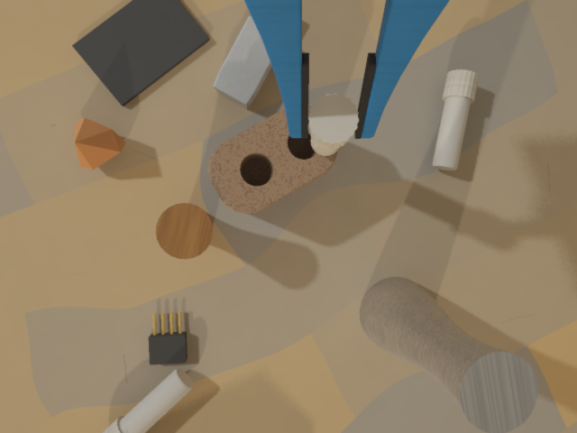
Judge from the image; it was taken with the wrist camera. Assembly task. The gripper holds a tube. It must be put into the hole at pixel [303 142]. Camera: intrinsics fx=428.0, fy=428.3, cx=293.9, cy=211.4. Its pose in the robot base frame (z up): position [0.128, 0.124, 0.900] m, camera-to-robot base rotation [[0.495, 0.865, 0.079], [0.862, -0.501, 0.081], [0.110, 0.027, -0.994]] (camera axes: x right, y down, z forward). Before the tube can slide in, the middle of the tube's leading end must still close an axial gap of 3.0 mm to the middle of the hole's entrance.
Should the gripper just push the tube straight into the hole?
No. Swing the tube's back end 8° right, pivoting on its leading end. Move the tube 7 mm left. Then push it straight in.
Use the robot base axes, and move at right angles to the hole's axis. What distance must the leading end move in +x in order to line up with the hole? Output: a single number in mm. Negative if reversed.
-3
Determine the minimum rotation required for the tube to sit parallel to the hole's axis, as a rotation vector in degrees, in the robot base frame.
[-6, 4, 0]
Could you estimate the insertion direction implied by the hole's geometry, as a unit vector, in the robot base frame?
[0.00, 0.00, -1.00]
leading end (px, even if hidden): (325, 141)
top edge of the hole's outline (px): (303, 126)
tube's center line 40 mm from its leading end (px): (333, 119)
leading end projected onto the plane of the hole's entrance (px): (324, 142)
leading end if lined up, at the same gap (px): (304, 141)
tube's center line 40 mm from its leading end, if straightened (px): (352, 120)
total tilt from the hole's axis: 8°
